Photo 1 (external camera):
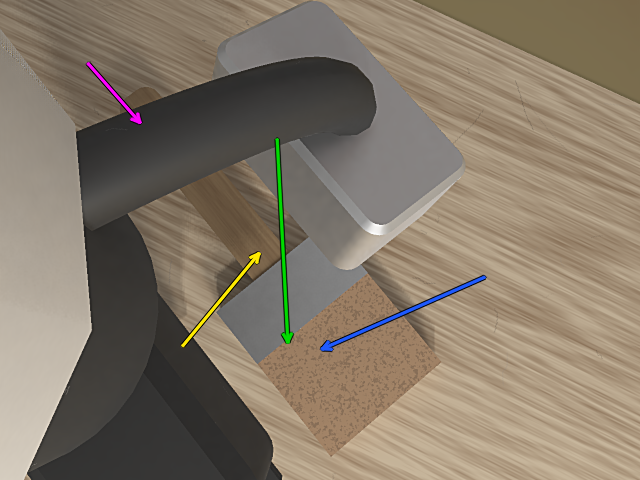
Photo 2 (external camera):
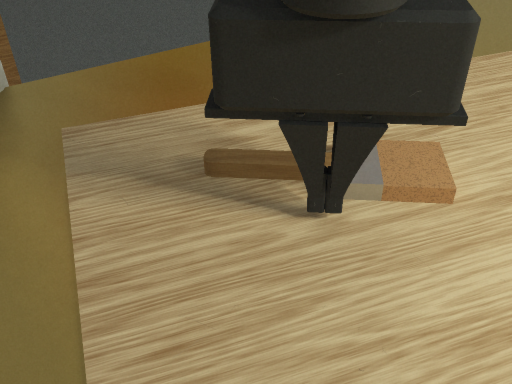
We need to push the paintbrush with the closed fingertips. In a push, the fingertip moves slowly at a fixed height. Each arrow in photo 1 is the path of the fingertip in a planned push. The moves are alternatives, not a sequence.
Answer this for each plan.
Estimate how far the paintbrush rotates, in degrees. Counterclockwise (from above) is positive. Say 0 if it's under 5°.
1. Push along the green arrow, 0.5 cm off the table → 0
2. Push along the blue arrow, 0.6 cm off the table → -18
